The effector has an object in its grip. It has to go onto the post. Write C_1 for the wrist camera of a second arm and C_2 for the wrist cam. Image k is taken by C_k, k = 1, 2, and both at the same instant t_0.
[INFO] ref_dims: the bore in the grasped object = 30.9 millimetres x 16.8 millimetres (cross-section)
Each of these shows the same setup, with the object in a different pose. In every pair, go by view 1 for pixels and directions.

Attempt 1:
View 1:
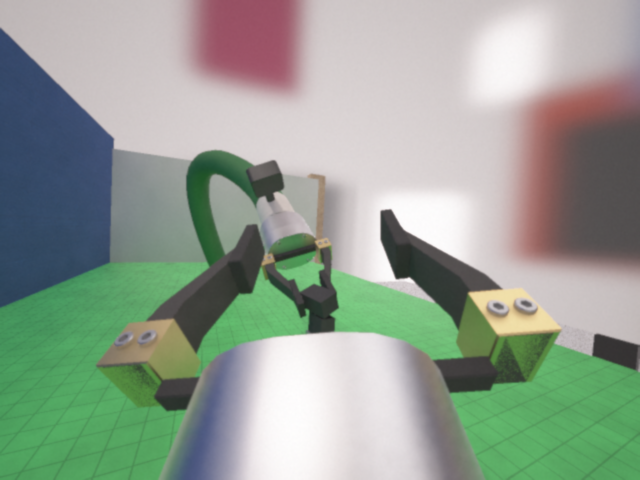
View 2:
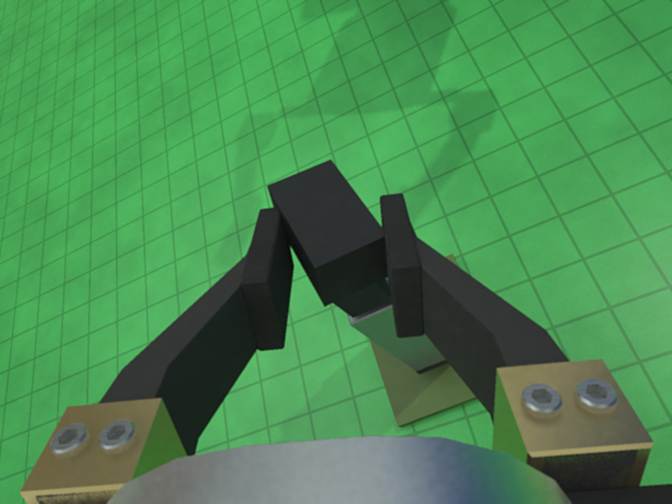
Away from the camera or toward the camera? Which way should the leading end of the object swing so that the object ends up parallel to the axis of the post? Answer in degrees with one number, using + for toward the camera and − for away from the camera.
17

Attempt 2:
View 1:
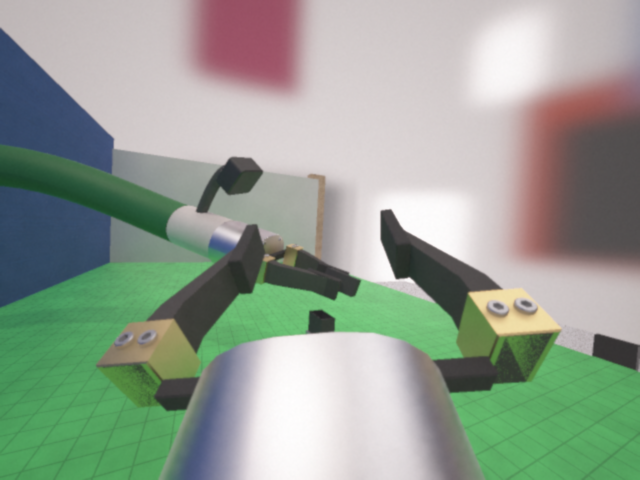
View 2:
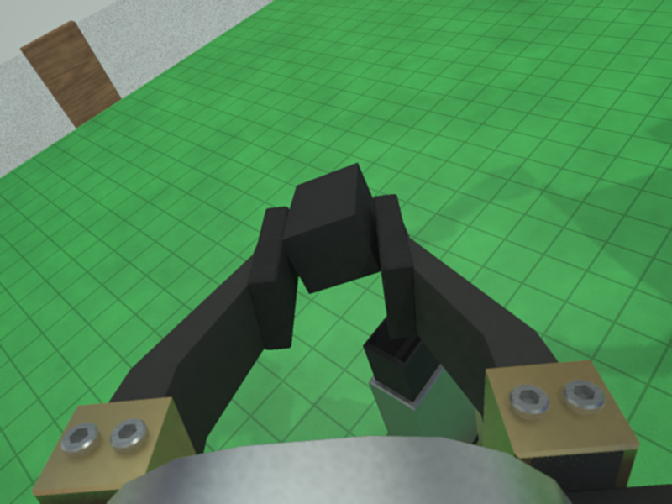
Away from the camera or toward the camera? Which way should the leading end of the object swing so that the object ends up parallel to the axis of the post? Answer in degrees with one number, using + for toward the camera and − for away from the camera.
-4

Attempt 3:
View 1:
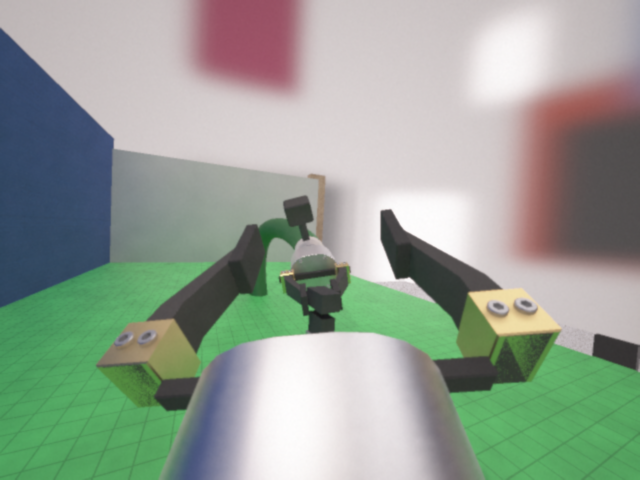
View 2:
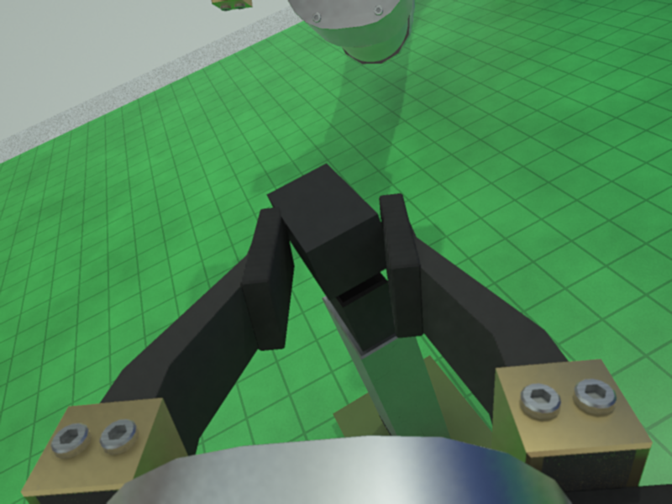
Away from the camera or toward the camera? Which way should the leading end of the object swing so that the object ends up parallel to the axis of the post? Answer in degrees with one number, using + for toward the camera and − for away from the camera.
0

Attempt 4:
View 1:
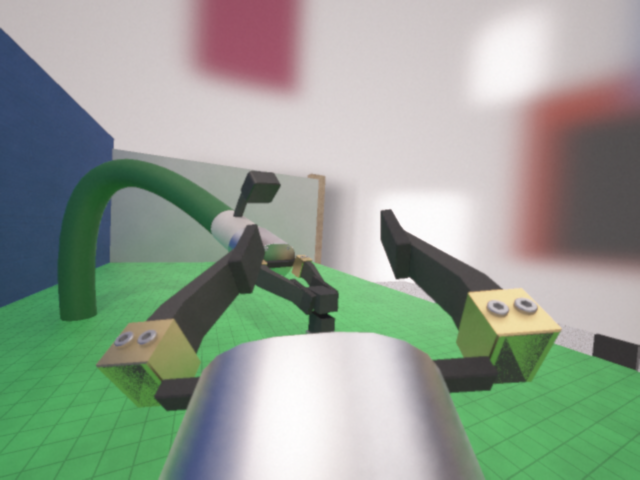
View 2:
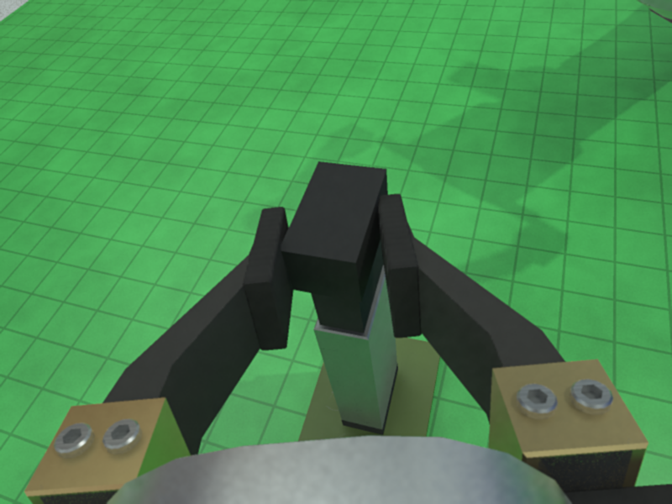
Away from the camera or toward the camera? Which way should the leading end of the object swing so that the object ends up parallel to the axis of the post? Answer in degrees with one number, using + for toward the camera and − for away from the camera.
0
